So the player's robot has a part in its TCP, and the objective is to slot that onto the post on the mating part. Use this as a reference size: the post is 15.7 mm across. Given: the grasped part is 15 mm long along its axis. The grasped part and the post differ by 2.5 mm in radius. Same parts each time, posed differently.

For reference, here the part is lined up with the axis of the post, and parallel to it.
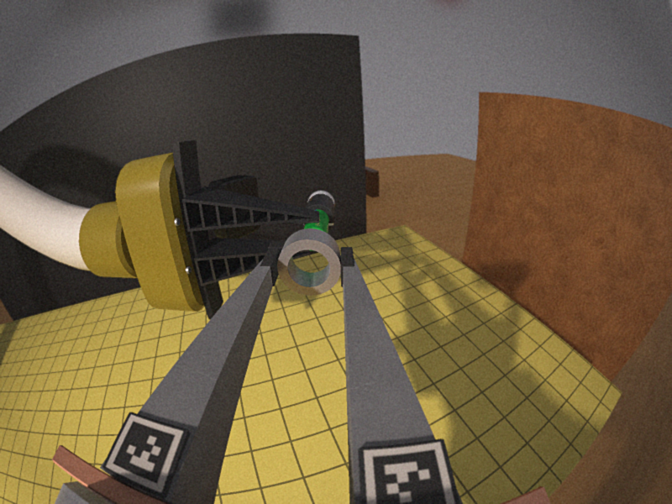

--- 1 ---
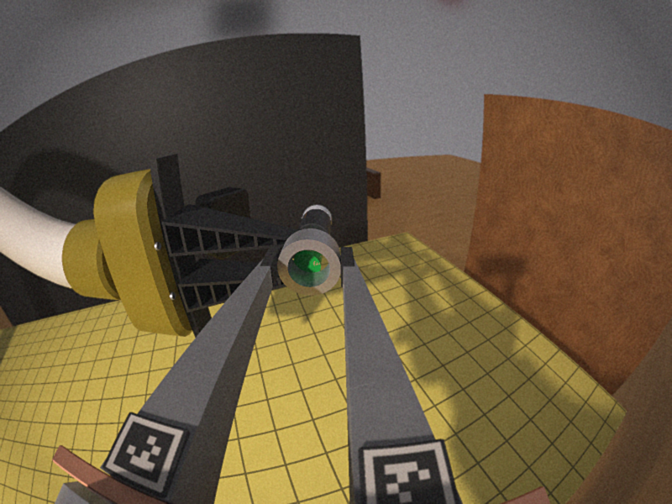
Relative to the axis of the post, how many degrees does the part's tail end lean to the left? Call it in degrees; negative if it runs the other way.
0
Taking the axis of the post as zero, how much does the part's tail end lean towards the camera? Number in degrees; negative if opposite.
0
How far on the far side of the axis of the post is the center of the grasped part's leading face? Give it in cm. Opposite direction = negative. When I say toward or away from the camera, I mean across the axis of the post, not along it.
-0.7
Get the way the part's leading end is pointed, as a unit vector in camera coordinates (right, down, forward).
[0.00, -0.43, 0.90]
